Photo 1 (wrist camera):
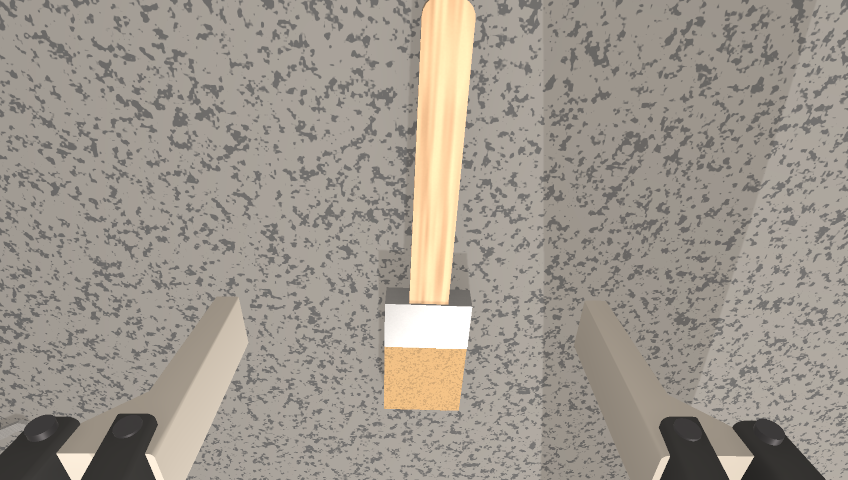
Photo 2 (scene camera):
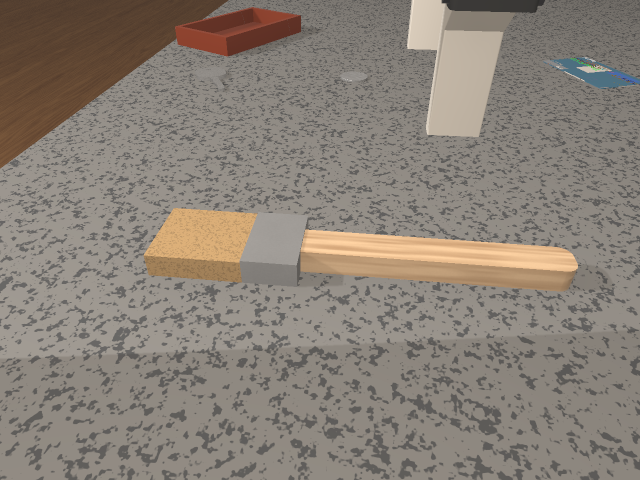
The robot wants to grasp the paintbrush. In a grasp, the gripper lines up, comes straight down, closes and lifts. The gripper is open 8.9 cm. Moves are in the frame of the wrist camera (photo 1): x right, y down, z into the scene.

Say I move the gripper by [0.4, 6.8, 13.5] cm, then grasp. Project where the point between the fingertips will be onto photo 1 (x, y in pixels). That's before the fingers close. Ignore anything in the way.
[425, 403]

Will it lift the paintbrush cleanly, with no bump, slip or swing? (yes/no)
yes
